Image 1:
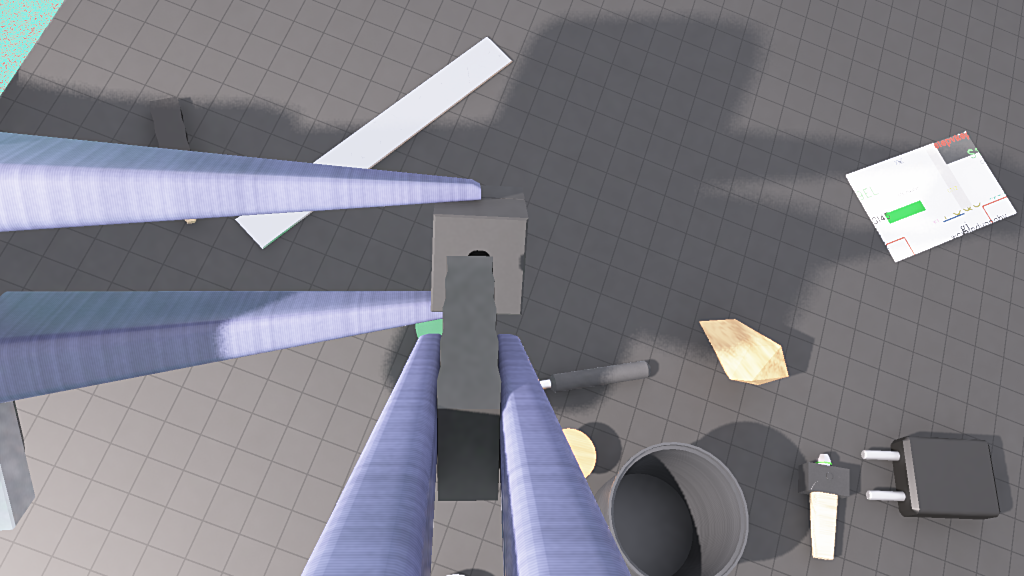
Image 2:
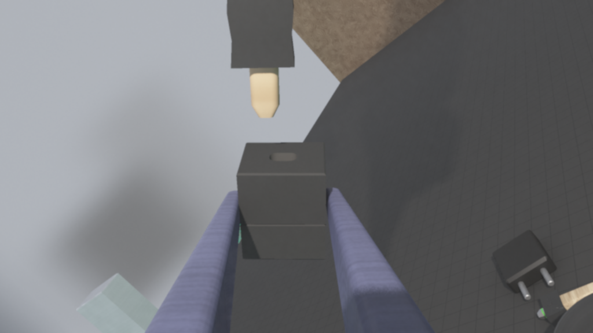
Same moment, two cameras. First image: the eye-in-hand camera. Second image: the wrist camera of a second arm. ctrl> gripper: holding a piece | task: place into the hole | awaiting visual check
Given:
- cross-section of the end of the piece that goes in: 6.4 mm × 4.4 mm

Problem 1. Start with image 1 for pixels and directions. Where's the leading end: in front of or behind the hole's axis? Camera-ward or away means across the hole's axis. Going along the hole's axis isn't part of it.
in front
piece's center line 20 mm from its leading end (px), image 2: (262, 28)
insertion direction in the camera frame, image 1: [-0.04, -0.36, 0.93]
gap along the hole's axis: 11.2 mm
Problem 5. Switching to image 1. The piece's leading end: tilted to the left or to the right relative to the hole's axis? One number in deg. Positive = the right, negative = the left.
0.0
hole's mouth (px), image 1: (478, 266)
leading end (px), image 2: (266, 116)
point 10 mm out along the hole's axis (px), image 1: (479, 284)
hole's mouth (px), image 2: (283, 156)
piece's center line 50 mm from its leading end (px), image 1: (468, 397)
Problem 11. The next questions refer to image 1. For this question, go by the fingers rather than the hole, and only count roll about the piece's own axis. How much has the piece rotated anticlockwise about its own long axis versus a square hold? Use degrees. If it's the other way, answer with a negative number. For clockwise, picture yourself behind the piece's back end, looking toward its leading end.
0.0
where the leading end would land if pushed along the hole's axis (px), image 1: (469, 249)
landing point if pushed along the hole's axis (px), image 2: (268, 160)
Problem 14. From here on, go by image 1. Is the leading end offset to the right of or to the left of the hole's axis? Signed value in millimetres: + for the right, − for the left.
-1.7
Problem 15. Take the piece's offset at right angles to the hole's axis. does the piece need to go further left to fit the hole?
no
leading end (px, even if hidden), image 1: (469, 268)
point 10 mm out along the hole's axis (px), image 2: (282, 118)
